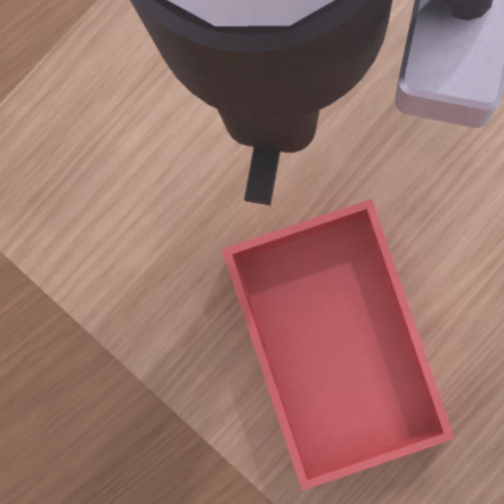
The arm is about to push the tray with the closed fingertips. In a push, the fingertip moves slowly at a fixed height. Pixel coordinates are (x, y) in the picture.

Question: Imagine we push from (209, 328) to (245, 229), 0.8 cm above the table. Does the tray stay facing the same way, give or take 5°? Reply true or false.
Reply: false
